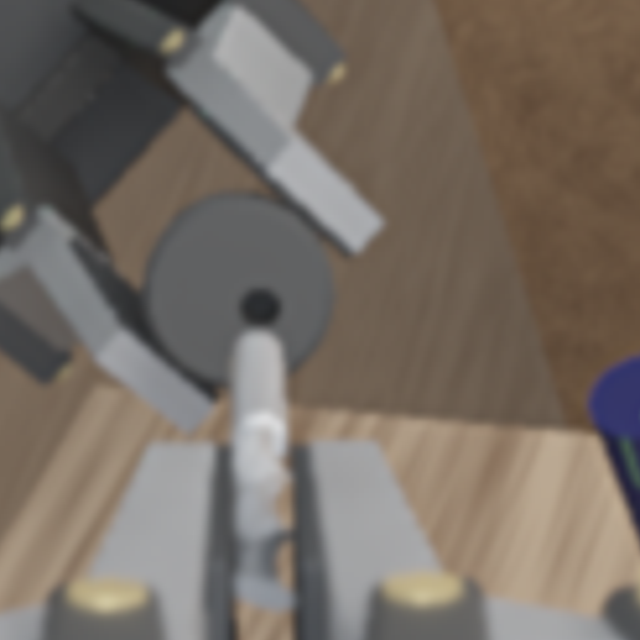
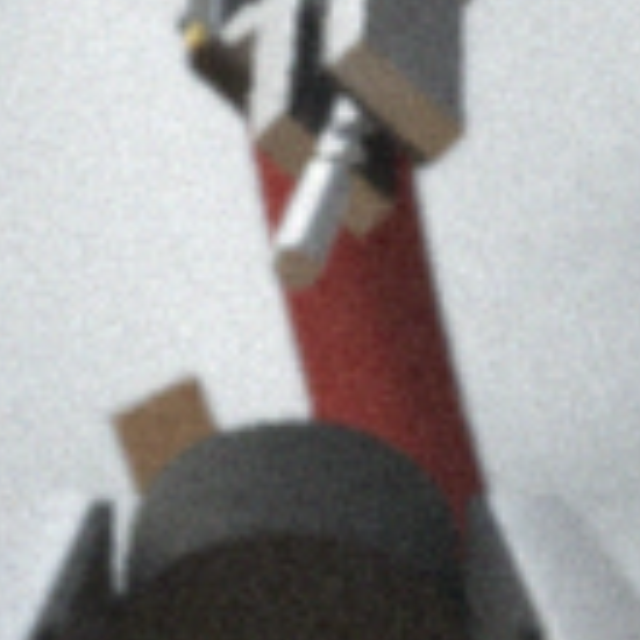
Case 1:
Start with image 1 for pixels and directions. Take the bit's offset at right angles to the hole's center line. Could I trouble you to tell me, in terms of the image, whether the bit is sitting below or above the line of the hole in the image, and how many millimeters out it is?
Above, 1 mm
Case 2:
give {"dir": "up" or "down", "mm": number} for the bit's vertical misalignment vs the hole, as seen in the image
{"dir": "up", "mm": 1}
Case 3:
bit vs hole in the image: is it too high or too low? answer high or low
high
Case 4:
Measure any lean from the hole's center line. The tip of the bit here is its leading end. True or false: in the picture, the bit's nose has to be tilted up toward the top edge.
False
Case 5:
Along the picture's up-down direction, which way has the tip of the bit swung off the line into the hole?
Upward
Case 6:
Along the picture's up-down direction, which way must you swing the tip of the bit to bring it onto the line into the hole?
Downward
